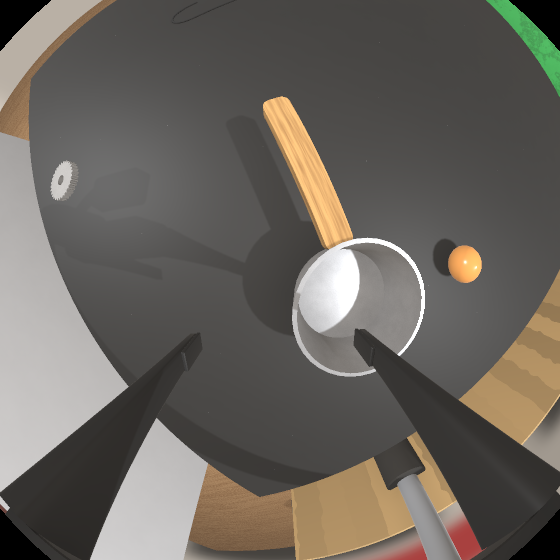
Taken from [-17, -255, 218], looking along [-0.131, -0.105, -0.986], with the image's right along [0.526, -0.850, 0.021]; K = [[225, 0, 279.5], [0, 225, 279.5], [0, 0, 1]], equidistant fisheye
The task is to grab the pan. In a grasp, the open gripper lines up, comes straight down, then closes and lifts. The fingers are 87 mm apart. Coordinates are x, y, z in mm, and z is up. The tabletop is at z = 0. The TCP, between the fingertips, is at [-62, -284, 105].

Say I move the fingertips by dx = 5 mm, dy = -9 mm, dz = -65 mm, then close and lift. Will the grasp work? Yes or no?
Yes

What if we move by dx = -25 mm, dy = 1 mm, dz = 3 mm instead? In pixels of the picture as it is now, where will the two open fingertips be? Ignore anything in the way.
[182, 371] and [328, 371]

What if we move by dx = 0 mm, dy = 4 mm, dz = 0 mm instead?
[195, 336] and [348, 333]
